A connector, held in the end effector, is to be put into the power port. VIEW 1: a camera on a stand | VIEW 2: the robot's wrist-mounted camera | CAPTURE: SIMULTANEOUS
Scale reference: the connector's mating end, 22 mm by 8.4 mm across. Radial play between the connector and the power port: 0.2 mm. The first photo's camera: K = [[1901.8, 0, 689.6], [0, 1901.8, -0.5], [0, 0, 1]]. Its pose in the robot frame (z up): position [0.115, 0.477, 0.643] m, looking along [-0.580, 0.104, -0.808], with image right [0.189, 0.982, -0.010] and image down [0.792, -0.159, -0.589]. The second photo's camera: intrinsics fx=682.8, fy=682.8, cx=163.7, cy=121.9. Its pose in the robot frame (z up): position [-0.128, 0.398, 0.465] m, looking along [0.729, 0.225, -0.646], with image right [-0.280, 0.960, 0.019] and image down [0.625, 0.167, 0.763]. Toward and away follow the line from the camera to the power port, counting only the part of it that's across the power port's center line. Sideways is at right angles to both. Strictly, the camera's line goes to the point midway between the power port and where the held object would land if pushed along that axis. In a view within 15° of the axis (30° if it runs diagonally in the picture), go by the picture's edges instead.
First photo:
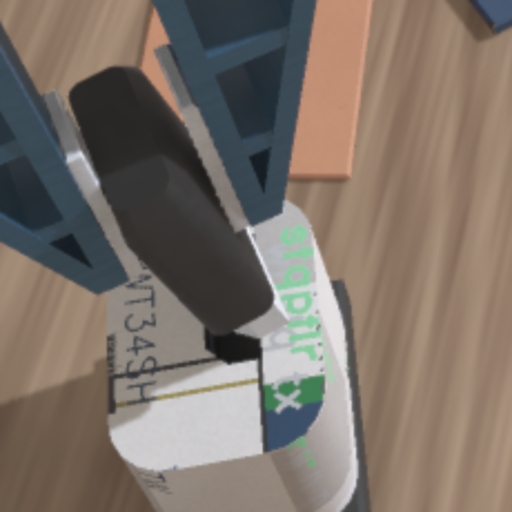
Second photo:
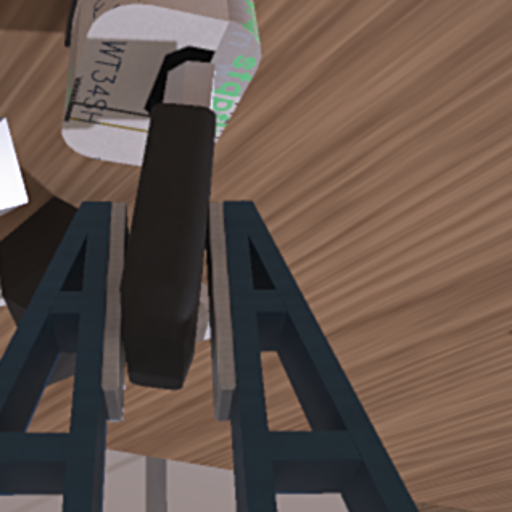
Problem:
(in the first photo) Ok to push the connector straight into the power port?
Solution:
Not yet. Tilt the connector's back end 8 degrees to the right, pivoting on its leading end. Turn it 17 degrees clockwise, as seen from its back end. Shift the connector 3 mm to the left. Then slide it straight in.

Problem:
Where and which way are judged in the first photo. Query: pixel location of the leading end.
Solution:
(241, 278)

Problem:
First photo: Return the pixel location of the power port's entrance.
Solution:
(230, 299)

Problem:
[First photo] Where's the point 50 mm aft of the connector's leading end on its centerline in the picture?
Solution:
(119, 138)

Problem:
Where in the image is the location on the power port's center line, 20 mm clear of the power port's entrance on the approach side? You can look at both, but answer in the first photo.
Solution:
(203, 238)

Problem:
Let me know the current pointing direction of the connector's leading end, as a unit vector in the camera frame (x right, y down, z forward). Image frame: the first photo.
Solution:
[0.12, 0.50, 0.86]

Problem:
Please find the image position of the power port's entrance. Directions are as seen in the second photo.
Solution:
(175, 86)

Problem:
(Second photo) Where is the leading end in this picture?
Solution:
(190, 100)

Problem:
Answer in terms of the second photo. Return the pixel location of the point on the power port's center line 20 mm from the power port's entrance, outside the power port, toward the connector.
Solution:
(179, 169)

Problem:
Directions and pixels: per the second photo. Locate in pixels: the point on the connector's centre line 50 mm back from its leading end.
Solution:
(155, 360)

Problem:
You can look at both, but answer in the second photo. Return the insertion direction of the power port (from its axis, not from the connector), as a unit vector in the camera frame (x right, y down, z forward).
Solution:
[-0.02, -0.76, 0.65]

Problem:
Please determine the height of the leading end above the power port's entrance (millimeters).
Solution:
4 mm

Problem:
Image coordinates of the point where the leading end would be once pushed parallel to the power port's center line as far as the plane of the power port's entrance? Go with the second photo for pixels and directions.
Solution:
(189, 85)

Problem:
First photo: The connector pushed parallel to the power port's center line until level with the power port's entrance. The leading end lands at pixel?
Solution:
(246, 290)
